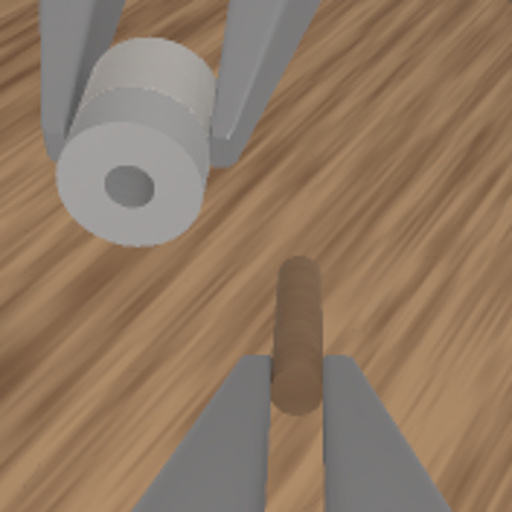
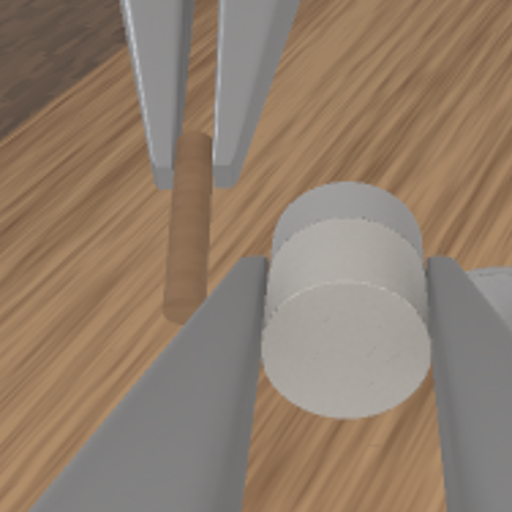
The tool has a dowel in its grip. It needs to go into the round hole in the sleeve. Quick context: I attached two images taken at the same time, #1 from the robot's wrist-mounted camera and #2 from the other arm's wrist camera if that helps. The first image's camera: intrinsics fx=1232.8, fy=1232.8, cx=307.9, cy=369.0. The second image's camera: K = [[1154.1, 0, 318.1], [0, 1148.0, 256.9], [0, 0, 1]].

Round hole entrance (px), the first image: [129, 186]
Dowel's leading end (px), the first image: [299, 276]
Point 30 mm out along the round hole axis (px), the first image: [88, 328]
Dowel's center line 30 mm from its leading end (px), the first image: [297, 370]
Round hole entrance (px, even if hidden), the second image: [347, 247]
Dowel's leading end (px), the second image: [184, 311]
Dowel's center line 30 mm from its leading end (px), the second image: [193, 168]
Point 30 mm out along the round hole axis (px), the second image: [348, 148]
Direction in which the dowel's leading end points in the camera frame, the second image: [0.03, 0.74, -0.67]
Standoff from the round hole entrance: 3 mm
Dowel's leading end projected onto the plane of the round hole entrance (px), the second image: [181, 322]
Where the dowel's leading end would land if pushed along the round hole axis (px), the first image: [300, 265]

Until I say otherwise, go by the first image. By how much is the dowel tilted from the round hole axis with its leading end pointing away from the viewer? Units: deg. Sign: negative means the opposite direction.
+16

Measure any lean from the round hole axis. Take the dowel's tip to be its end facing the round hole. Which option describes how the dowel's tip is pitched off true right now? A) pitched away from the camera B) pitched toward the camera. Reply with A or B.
A

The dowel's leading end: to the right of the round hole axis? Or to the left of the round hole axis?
Right

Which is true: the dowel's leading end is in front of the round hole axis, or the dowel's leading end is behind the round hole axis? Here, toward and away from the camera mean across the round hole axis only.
Behind

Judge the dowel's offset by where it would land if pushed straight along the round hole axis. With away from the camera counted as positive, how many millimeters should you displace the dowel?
-8 mm
